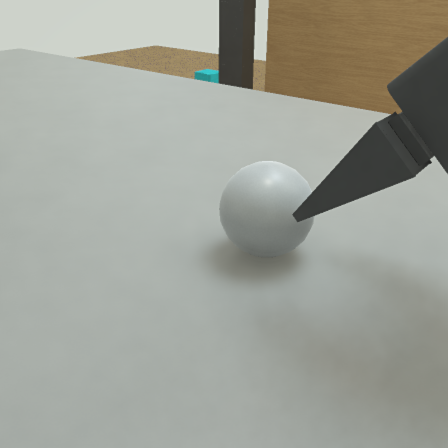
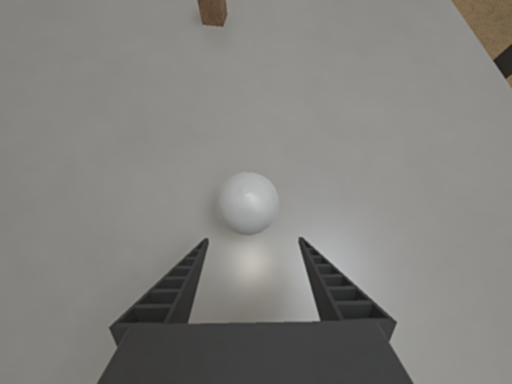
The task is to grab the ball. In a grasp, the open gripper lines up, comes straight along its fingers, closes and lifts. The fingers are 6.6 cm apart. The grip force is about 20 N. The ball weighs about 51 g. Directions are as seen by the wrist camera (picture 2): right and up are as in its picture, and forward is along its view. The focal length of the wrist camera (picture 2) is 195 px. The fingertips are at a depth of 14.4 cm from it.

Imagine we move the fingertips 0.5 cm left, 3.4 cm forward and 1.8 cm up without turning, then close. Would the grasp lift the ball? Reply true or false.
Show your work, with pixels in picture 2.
Open fingertips: [212, 211] and [284, 211]
Their height above the table: 1.8 cm
Way in: clear.
The fingers overlap it by 2.9 cm from their tips.
Width at the pads: 5.2 cm
Once gripped, the pads press on it about 15° from head-on.
Weight: about 51 g
Center of mass: [247, 203]
The pads can hold that.
Answer: true

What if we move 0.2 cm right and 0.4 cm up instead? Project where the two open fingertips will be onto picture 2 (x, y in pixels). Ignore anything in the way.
[211, 235] and [301, 234]

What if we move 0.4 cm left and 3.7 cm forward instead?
[214, 230] and [285, 229]

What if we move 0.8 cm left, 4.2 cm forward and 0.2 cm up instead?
[211, 227] and [280, 226]
